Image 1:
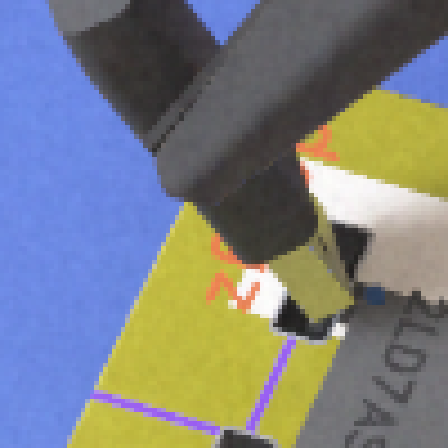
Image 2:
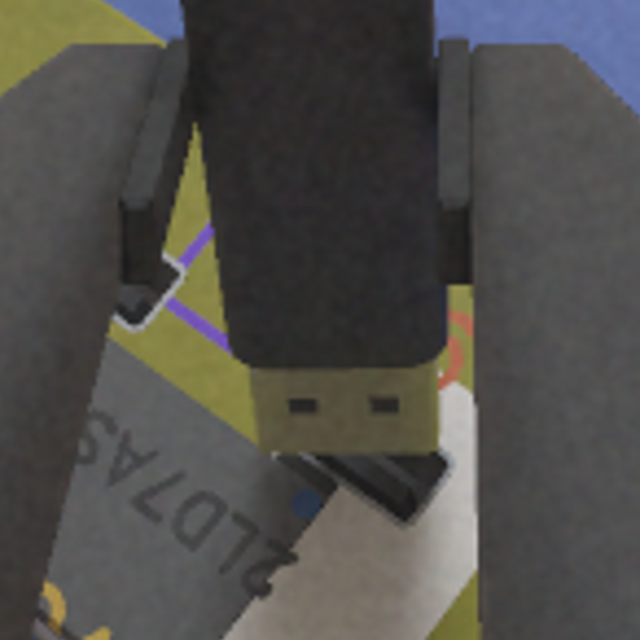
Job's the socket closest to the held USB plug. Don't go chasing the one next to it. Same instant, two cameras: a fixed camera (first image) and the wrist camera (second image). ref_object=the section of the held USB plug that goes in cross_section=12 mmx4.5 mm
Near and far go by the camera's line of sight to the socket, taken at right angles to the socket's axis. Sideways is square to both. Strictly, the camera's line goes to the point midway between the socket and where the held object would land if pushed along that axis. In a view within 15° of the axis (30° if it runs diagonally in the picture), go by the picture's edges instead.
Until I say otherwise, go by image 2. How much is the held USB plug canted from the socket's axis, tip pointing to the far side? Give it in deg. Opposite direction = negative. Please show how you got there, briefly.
If it were straight, the held USB plug would be seen about 21° from end-on
It's seen about 34° from end-on
Its rear end leans 34 - 21 = 13° to the far side, so its tip points to the near side
Final answer: -13
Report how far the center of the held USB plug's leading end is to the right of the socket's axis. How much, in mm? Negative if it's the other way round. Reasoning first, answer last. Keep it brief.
Tip at (349, 426), socket at (356, 441)
Gap along the axis ≈ 2.9 mm
Pushed straight in, it lands at (355, 441)
Its miss has a component of 0.3 px left
Scale that way ≈ 14.94 px/mm
Offset = 0.3 / 14.94 = 0.0 mm
Final answer: 0.0
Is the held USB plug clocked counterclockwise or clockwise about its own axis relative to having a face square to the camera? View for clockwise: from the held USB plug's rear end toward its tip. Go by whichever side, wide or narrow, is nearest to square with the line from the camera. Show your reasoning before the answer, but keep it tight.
Across its tip, its midline runs from (259, 427) to (439, 425)
Square to the camera, that would run from (259, 436) to (439, 417)
So it's rolled about 6° clockwise
Final answer: clockwise
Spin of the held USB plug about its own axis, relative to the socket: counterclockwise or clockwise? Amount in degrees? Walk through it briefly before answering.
Across its tip, its midline runs from (259, 427) to (439, 425)
Matched to the socket, that would run from (281, 381) to (420, 473)
So it's rolled about 38° counterclockwise
Final answer: 38° counterclockwise
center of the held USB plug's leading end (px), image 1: (318, 264)
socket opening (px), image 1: (322, 280)
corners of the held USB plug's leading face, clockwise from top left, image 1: (280, 225), (323, 205), (357, 304), (313, 324)
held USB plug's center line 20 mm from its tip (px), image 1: (230, 154)
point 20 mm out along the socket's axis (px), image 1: (294, 165)
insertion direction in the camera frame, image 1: [-0.04, 0.45, 0.89]
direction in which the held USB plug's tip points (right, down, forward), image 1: [0.23, 0.43, 0.87]
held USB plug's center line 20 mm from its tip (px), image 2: (332, 241)
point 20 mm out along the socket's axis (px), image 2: (311, 334)
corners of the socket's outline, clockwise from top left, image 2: (307, 360), (452, 463), (406, 524), (261, 419)
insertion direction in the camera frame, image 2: [0.11, 0.53, 0.84]
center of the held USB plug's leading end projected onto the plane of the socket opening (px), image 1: (322, 280)
